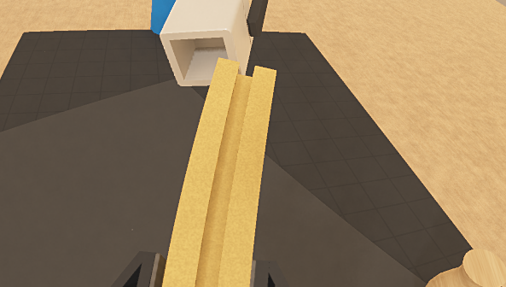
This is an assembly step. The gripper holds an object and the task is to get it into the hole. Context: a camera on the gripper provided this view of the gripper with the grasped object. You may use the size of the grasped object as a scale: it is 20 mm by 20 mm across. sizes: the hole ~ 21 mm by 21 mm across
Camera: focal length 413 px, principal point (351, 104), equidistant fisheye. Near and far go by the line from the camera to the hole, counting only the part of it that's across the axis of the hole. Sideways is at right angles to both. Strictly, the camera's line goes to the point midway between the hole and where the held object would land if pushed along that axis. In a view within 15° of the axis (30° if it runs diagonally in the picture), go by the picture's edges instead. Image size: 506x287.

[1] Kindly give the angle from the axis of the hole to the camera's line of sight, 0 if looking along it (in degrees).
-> 45°
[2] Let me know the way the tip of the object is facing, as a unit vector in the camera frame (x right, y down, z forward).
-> [-0.02, -0.74, 0.67]
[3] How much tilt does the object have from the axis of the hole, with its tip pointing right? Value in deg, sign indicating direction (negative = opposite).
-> 1
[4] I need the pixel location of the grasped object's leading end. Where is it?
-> (243, 84)
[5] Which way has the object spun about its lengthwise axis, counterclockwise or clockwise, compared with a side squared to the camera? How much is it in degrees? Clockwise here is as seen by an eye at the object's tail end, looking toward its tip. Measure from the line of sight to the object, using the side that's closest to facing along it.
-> Counterclockwise, 1°
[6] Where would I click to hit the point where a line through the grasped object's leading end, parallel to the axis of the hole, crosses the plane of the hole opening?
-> (248, 60)
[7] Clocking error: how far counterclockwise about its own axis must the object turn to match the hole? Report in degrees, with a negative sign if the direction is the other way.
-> 19
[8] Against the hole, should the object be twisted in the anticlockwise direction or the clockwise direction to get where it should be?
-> anticlockwise
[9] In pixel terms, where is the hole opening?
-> (202, 60)
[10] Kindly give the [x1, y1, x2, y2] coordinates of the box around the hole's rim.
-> [169, 37, 233, 80]
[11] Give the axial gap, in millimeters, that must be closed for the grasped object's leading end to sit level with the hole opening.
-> 12.2 mm
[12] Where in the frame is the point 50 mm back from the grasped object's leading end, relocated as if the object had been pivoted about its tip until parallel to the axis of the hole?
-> (220, 214)
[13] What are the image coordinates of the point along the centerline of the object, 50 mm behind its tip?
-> (217, 213)
